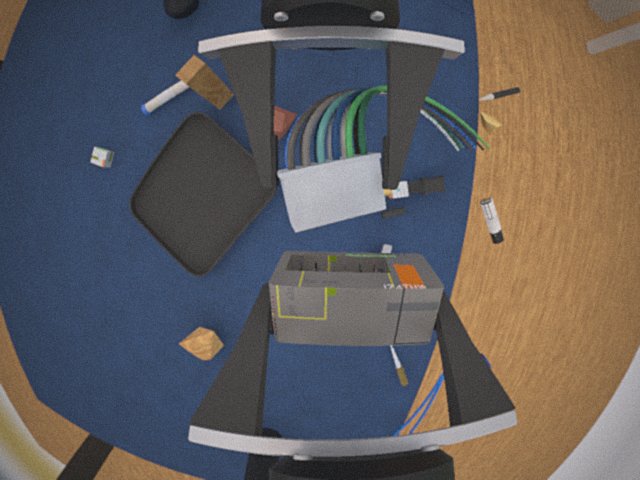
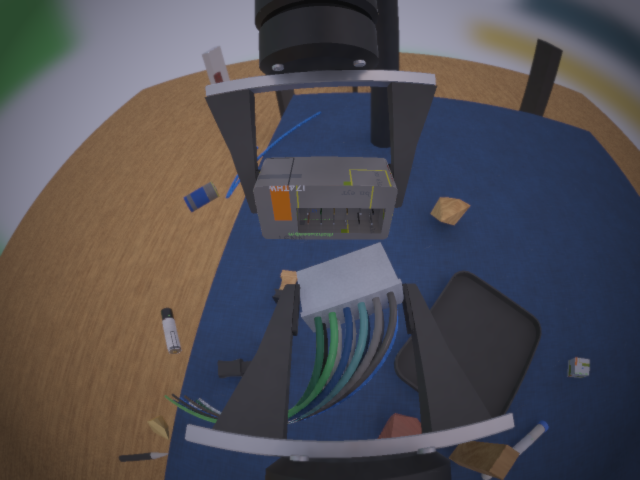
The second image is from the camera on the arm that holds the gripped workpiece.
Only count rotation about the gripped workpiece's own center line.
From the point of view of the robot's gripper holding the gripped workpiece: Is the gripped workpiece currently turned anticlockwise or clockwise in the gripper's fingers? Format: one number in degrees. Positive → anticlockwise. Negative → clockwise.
17
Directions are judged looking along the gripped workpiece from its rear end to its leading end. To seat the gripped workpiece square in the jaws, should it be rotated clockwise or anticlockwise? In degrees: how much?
Clockwise, 17°
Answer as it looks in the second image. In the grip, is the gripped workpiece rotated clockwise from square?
No
